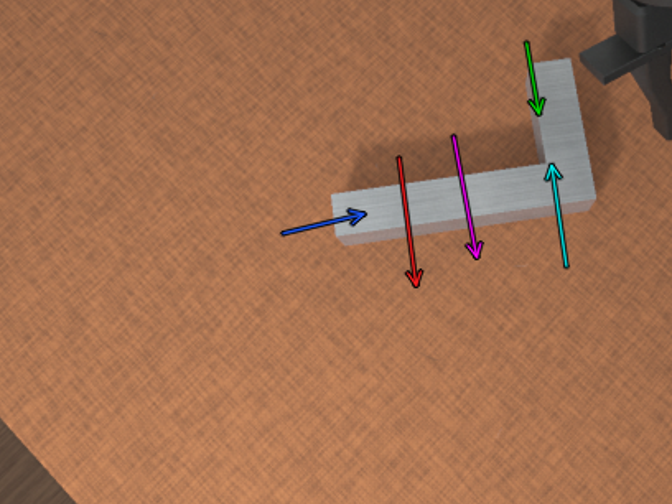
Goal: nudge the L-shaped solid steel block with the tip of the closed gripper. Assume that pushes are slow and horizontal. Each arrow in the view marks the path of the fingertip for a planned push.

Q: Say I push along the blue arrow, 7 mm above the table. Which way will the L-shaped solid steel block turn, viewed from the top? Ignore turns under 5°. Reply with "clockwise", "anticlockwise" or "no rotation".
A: no rotation
